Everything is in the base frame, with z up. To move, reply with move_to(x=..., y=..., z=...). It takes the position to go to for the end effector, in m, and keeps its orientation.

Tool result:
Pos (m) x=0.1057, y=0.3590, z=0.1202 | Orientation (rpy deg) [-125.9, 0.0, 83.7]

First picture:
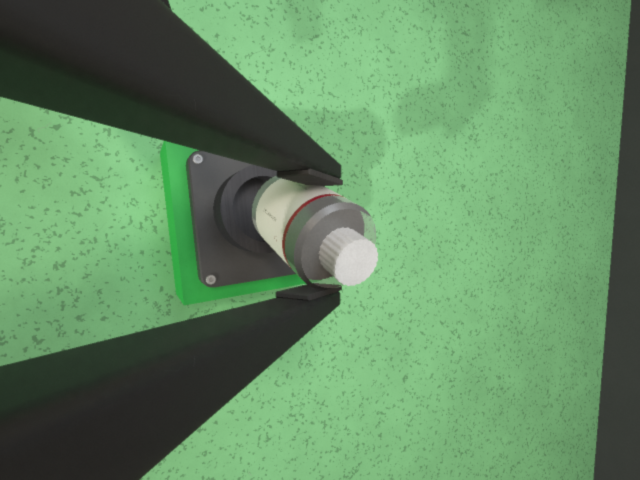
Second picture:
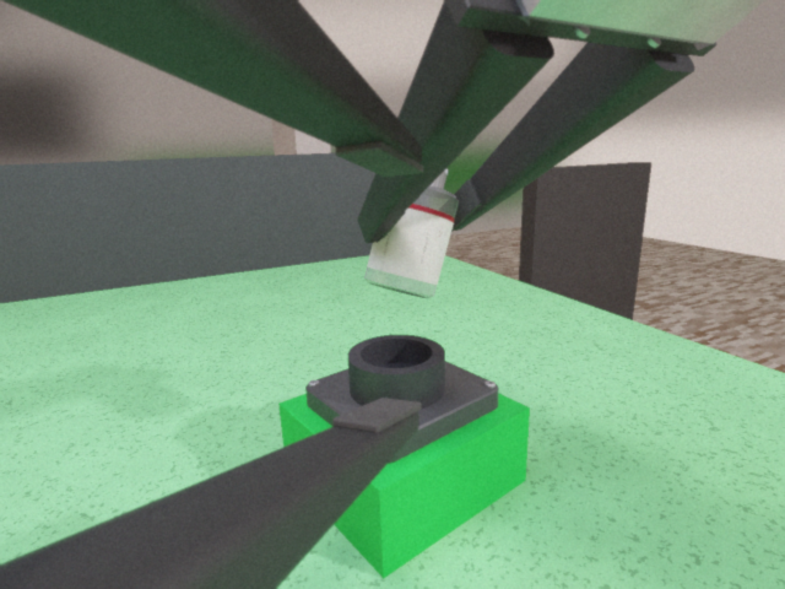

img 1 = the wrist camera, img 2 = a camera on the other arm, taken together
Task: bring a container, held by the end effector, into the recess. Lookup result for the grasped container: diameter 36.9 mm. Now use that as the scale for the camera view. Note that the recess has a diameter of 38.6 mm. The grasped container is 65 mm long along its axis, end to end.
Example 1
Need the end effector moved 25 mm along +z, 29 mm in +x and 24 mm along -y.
move_to(x=0.1347, y=0.3350, z=0.1452)
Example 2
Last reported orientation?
[-125.9, 0.0, 83.7]
